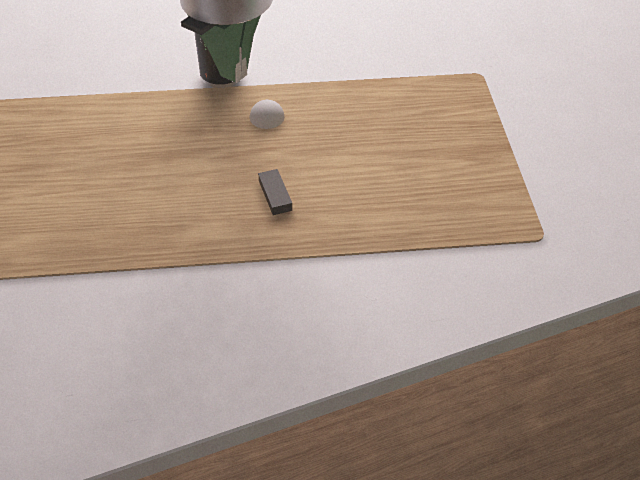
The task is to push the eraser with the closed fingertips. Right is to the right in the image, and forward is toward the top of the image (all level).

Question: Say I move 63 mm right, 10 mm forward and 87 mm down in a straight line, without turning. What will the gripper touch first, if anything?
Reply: Nothing
